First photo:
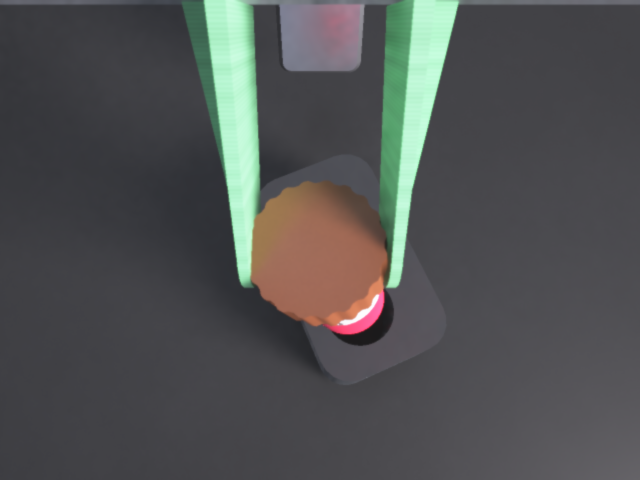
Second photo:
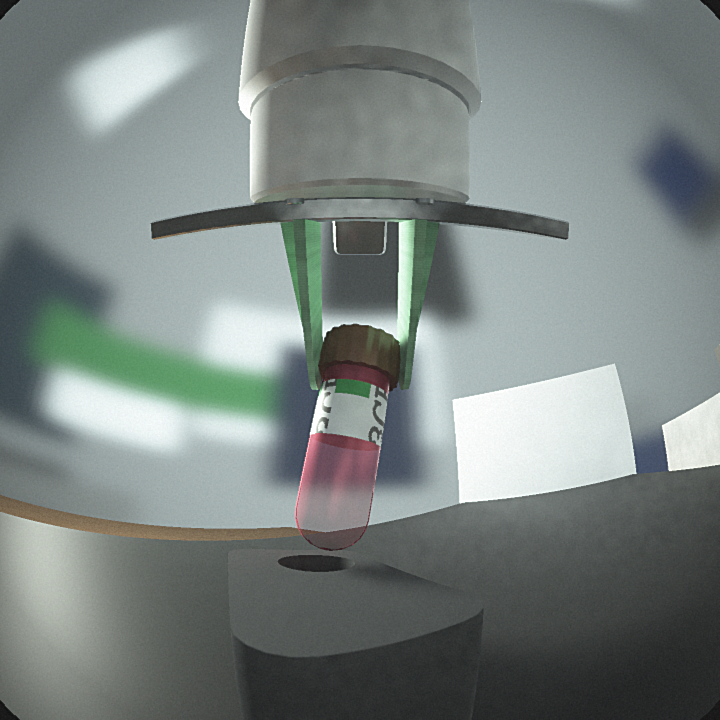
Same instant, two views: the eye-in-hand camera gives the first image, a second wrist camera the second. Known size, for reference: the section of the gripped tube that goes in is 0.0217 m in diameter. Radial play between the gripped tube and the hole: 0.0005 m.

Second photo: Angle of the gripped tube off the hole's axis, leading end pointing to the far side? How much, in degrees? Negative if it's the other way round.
-1

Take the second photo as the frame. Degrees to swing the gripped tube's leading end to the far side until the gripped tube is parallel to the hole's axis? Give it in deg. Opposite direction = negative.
1

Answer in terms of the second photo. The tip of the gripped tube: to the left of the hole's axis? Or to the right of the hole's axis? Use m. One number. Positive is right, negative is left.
0.003

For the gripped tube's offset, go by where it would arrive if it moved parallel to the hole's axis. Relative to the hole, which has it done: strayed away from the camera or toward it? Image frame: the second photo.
toward

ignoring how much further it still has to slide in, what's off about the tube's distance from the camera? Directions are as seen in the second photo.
it's too close

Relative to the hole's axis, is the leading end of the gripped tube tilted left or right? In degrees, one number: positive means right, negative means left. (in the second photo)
-9

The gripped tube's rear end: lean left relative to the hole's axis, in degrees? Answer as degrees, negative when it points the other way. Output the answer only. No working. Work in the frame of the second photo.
-9
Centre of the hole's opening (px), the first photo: (359, 310)
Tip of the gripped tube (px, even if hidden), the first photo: (350, 302)
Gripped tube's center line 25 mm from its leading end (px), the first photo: (341, 288)
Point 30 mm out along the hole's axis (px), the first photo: (367, 290)
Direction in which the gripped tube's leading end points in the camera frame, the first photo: [0.16, 0.28, 0.95]
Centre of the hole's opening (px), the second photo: (316, 562)
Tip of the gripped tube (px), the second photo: (325, 549)
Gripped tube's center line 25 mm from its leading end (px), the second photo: (340, 468)
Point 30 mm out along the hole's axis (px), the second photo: (317, 466)
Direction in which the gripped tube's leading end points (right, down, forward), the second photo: [-0.16, 0.89, -0.44]
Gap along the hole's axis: 0.005 m
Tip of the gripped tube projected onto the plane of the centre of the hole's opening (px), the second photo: (325, 564)
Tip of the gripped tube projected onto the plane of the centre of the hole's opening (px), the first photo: (349, 305)

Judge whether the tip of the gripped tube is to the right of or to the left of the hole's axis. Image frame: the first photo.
Left

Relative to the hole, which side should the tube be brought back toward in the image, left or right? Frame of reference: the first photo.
Right
